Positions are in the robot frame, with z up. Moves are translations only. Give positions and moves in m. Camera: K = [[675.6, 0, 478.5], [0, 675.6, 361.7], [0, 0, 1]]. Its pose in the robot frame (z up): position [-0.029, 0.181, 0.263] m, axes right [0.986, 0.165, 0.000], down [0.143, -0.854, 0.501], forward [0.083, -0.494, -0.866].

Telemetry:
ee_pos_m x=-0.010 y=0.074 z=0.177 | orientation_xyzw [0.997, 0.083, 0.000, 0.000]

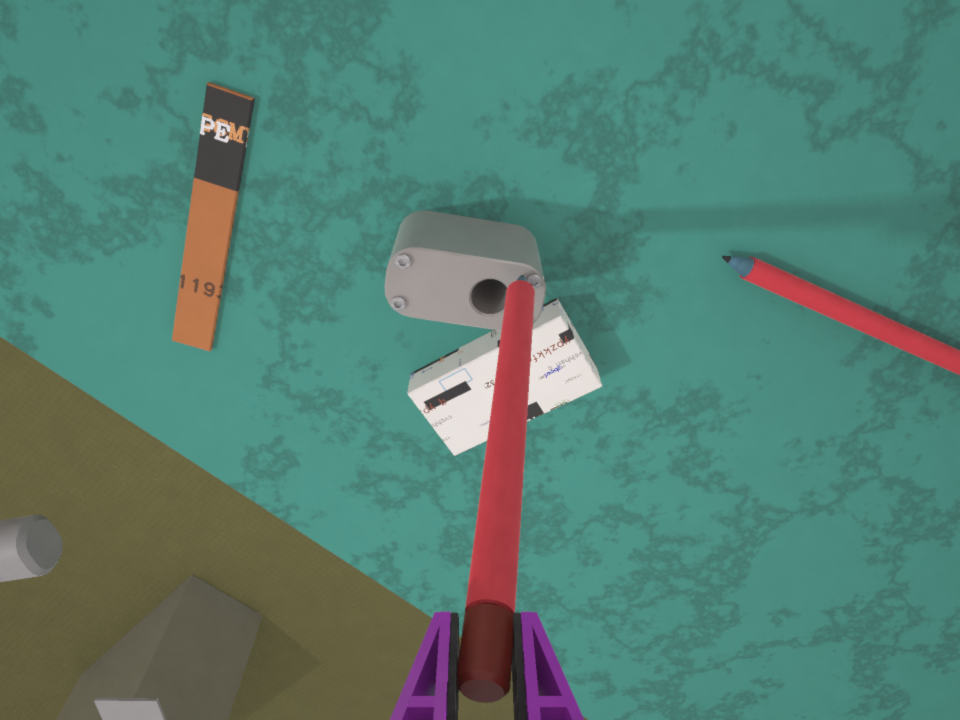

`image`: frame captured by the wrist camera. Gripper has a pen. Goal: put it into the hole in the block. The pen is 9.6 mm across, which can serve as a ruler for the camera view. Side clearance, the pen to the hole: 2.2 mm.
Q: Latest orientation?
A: [0.997, 0.083, 0.000, 0.000]
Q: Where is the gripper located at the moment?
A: x=-0.010 y=0.074 z=0.177
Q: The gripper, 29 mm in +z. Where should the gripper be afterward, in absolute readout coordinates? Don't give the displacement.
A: x=-0.010 y=0.074 z=0.206
